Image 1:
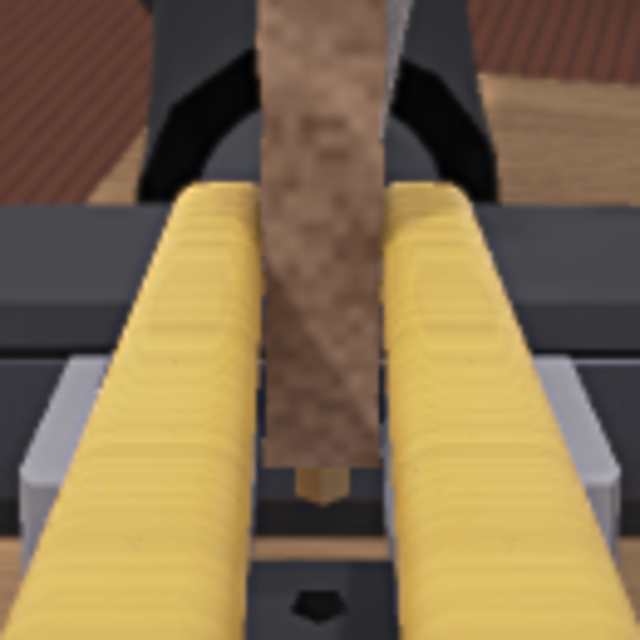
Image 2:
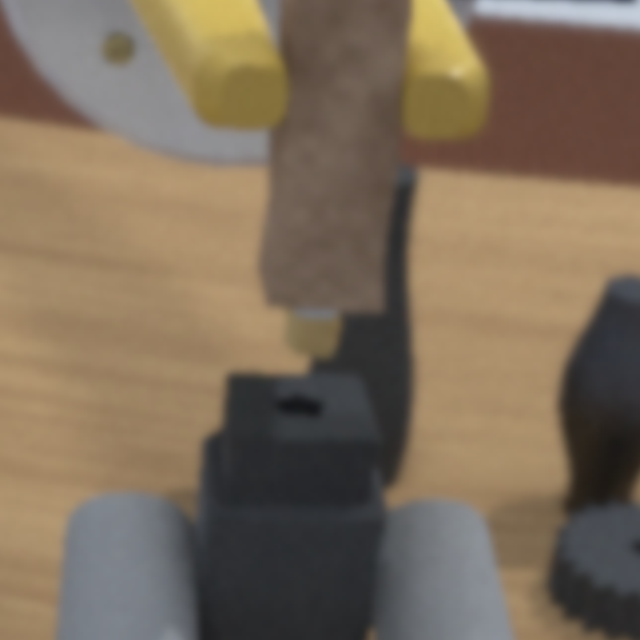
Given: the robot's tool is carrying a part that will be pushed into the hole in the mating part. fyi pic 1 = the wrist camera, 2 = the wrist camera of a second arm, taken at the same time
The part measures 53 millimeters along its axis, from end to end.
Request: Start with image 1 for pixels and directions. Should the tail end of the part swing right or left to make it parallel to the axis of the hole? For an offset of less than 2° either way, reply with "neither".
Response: neither
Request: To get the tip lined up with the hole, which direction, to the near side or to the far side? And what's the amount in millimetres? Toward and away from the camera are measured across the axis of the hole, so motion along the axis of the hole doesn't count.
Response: Near side, 4.3 mm
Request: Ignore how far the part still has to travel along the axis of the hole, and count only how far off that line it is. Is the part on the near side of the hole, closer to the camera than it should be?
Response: No
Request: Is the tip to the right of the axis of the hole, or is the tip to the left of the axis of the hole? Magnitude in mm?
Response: Right, 0.2 mm
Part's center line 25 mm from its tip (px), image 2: (341, 25)
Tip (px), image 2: (311, 347)
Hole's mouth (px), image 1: (319, 604)
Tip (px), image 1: (322, 489)
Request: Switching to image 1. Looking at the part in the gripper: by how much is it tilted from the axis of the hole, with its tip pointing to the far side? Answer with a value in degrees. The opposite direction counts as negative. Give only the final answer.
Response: 1
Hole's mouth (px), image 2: (299, 404)
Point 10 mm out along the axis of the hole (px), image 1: (319, 489)
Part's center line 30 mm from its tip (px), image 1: (322, 118)
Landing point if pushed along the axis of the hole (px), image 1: (322, 569)
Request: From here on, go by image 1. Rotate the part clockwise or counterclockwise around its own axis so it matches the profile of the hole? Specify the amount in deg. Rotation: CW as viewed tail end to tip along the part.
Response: Can't tell exactly from this view: probably between 22° clockwise and 13° counterclockwise. I'd look again from closer, or from another side.
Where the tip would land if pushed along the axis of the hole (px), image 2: (302, 429)
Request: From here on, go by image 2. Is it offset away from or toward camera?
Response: Toward
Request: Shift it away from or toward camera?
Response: Away
